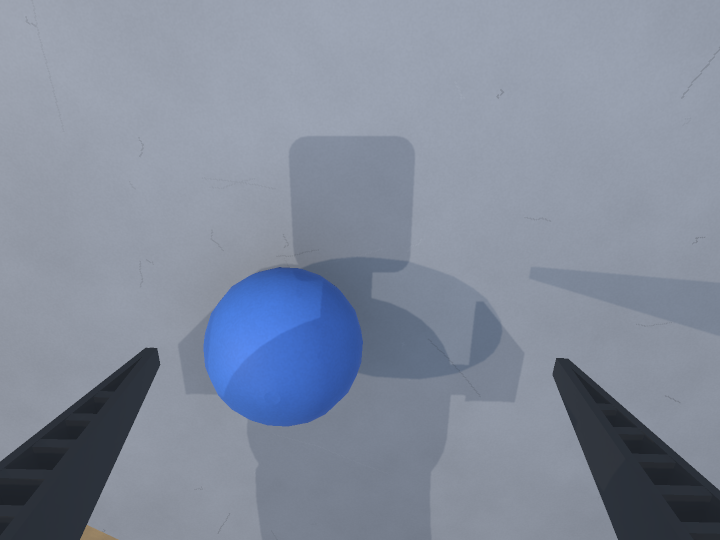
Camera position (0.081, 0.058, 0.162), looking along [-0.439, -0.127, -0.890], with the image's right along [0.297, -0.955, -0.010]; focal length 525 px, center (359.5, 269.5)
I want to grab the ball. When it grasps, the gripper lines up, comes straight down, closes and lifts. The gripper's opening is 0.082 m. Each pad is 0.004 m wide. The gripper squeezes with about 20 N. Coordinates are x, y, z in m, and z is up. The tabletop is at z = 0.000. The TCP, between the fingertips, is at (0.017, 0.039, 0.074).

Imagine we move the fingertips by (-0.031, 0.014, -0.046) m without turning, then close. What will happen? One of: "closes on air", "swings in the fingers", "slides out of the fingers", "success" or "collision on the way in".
success

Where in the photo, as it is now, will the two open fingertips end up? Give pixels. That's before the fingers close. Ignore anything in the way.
(152, 333) and (418, 340)

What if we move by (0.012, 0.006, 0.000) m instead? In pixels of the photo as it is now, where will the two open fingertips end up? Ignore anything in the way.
(136, 299) and (555, 310)

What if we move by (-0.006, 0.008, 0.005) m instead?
(109, 385) and (513, 395)
